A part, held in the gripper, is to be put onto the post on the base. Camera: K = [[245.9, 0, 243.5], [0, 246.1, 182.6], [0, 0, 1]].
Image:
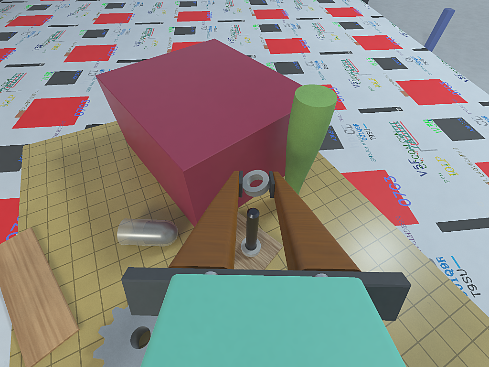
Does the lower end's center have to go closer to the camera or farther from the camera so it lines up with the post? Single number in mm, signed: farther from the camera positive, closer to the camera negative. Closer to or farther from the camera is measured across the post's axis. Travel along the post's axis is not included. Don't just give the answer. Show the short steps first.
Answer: Lower end at (257, 185), post at (253, 211)
Gap along the axis ≈ 27.3 mm
Pushed straight on, it lands at (255, 209)
Its miss has a component of 2.7 px farther from the camera
Scale that way ≈ 1.16 px/mm
Offset = 2.7 / 1.16 = 2.3 mm
=> -2.3
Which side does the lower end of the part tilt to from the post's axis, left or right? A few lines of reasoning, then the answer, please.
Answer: Lower end at (257, 185)
10 mm back along its center line: (253, 176)
If it were straight, that would be at (257, 175)
The difference has a component of 4.5 px left
At about 1.63 px/mm, that's 4.5 / 1.63 = 2.8 mm
Its rear end leans asin(2.8 / 10) = 16° that way, so its lower end points right
=> right
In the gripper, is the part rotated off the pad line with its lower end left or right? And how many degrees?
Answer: Hard to tell from this view: probably between 10 degrees right and 38 degrees right. I'd look again from closer, or from another side.
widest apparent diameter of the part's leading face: 27 px
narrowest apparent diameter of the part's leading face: 21 px
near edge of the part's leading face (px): (256, 197)
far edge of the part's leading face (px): (257, 175)
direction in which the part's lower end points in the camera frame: [0.27, 0.61, 0.75]
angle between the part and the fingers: 66 degrees
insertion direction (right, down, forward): [-0.01, 0.63, 0.77]
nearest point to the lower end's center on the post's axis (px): (254, 188)
